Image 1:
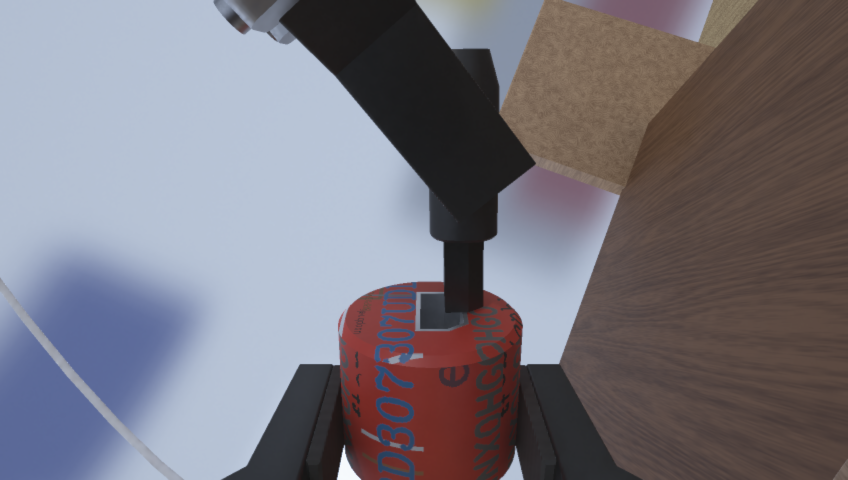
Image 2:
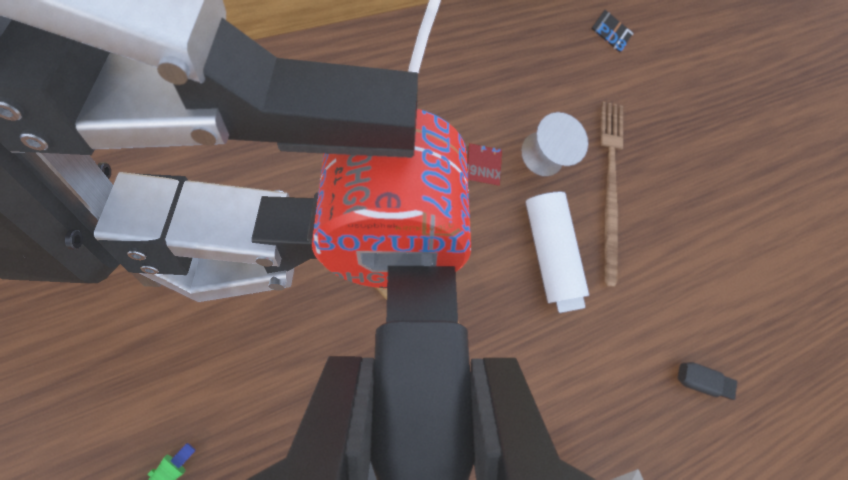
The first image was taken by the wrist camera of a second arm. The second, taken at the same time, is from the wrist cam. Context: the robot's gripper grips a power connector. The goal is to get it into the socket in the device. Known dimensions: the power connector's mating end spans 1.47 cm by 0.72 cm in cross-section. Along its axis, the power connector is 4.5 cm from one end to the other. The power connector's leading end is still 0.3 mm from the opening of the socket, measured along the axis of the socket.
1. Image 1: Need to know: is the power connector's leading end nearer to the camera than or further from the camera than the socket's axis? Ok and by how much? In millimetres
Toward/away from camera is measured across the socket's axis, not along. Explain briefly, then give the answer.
Image 1: tip at (462, 297), socket at (441, 310)
Image 2: tip at (421, 273), socket at (397, 262)
Let g be the gap along the axis, d the offset away from image 1's camera, and s the offset to the right in image 1
s ≈ 4.0 mm
In image 1 it looks 2.6 mm out along the axis: 0.91 g + 0.42 d - 0.01 s = 2.6
In image 2 it looks 5.4 mm across the axis (right is positive): 1.0 d - 0.03 s = 5.4
Solving: g = 0.4 mm, d = 5.5 mm
Answer: Further, 5.5 mm
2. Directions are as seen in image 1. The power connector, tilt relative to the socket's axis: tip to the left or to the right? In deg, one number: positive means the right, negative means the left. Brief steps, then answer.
Tip at (462, 297)
30 mm back along its center line: (461, 141)
If it were straight, that would be at (466, 142)
The difference has a component of 4.4 px to the left
At about 5.62 px/mm, that's 4.4 / 5.62 = 0.8 mm
Its rear end leans asin(0.8 / 30) = 2° that way, so its tip points to the right
Answer: 2
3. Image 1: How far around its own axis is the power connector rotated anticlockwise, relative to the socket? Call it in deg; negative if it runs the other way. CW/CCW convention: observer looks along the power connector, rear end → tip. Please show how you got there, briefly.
Across its tip, its midline runs from (444, 297) to (481, 297)
Matched to the socket, that would run from (444, 297) to (480, 296)
So it's rolled about 1° clockwise
Answer: -1
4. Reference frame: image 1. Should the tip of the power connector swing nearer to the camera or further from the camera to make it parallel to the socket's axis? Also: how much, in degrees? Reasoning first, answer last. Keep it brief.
Tip at (462, 297)
30 mm back along its center line: (461, 141)
If it were straight, that would be at (466, 142)
The difference has a component of 0.3 px further from the camera
At about 0.7 px/mm, that's 0.3 / 0.7 = 0.4 mm
Its rear end leans asin(0.4 / 30) = 1° that way, so its tip points nearer to the camera
Answer: Further, 1°
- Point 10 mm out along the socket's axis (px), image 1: (441, 259)
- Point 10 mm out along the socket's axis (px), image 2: (395, 304)
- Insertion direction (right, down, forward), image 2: [0.00, -0.86, 0.51]
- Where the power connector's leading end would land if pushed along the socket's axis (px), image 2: (421, 271)
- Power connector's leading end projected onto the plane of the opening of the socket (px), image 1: (462, 298)
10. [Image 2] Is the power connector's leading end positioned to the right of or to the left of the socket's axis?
Right
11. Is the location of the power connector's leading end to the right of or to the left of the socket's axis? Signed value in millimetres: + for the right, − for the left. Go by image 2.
5.2
